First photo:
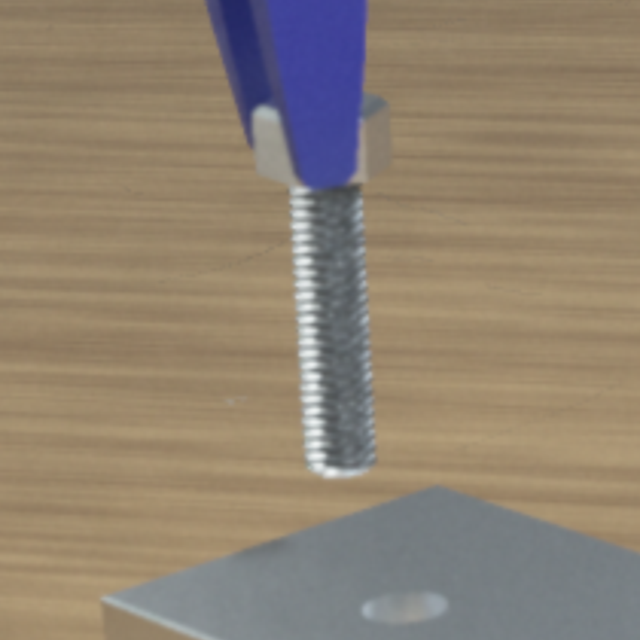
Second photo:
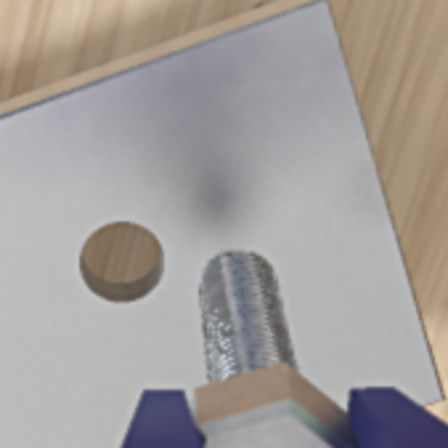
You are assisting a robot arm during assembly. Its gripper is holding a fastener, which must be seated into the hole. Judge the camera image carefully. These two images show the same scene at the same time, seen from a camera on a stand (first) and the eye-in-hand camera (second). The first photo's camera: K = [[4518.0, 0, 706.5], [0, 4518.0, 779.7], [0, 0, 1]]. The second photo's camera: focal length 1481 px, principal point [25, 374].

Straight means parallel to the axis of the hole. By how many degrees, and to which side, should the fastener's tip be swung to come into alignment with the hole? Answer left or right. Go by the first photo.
1.8 degrees, right
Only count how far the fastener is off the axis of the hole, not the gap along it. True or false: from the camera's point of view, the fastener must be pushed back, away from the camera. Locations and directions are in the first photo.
False
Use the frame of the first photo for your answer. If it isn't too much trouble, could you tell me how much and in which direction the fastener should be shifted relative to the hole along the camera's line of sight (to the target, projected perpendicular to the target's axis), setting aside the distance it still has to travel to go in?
10.1 mm toward the camera
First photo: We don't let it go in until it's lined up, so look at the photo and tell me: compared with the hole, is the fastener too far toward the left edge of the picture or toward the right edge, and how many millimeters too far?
Toward the left edge, 5.6 mm
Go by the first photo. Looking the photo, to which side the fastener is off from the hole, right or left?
Left
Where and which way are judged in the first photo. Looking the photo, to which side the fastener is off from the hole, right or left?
Left
